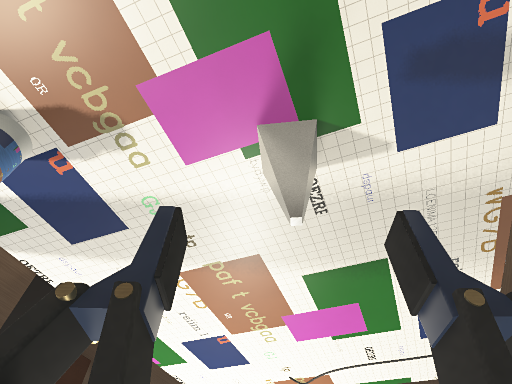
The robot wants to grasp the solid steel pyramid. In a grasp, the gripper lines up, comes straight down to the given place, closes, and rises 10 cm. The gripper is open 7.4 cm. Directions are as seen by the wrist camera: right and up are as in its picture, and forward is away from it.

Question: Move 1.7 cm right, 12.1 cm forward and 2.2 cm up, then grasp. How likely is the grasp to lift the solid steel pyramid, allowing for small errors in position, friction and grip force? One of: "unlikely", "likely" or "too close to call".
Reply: too close to call

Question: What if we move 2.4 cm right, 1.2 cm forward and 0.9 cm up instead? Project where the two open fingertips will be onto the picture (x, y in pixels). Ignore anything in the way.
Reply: (251, 199) and (436, 202)

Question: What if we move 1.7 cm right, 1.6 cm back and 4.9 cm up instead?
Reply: (228, 73) and (466, 75)

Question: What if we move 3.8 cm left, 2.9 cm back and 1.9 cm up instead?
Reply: (20, 167) and (292, 171)
